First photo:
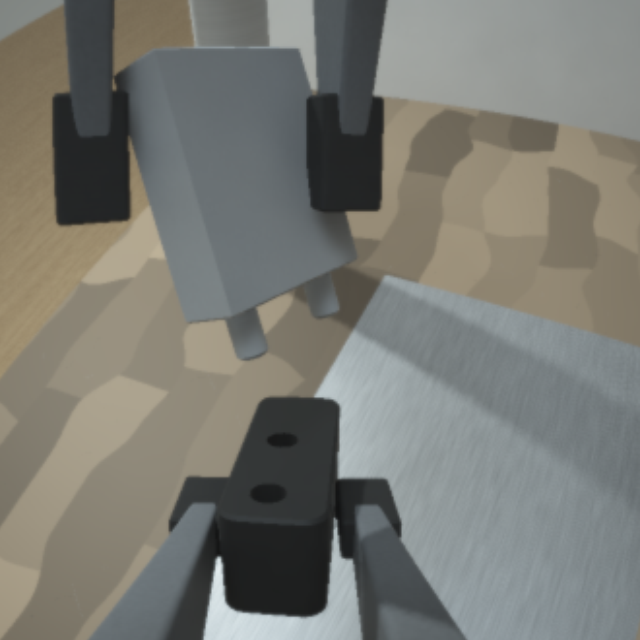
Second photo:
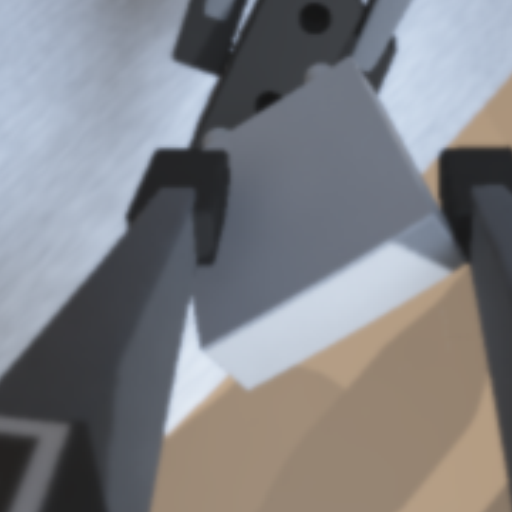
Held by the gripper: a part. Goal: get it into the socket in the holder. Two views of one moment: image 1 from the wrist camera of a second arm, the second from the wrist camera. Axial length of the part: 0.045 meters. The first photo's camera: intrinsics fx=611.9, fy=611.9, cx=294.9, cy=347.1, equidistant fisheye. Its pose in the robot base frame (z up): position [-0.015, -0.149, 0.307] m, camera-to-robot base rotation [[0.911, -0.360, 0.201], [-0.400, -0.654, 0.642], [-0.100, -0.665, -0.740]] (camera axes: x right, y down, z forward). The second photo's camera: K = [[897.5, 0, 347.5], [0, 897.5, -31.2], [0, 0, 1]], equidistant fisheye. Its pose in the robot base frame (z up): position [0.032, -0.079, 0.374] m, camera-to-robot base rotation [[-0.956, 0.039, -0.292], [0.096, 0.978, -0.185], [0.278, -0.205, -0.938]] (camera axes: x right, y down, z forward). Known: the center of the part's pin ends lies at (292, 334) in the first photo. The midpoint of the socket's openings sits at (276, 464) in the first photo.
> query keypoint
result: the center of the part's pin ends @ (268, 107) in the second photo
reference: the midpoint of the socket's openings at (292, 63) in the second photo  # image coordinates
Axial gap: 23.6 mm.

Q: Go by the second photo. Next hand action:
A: Tilt the part's rear end 14.3 deg left and 7.2 deg to the near side, pivoting on its tip. Turn it 32.6 deg counterclockwise, as seen from its rear end. Shift the part 3 mm right and 1 mm to the far side. Then guide it straight in.

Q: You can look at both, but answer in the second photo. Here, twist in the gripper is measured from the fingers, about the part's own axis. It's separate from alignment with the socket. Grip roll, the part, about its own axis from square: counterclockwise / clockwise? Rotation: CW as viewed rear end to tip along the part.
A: Counterclockwise

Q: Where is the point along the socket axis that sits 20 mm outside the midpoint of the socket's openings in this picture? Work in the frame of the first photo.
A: (274, 355)

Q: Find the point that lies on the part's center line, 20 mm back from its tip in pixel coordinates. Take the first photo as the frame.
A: (257, 212)

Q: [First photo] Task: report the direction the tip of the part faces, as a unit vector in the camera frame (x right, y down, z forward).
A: [0.27, 0.93, 0.24]

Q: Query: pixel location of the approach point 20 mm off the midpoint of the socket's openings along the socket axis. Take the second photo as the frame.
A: (287, 106)

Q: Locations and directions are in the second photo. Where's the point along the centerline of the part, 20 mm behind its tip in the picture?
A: (293, 183)

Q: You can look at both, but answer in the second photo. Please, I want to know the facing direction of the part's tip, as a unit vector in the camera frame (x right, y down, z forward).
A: [-0.24, -0.38, 0.89]

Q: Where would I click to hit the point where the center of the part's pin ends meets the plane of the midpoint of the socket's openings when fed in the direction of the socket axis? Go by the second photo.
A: (276, 57)

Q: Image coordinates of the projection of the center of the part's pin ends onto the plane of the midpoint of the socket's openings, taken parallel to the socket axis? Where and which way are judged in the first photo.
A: (293, 465)
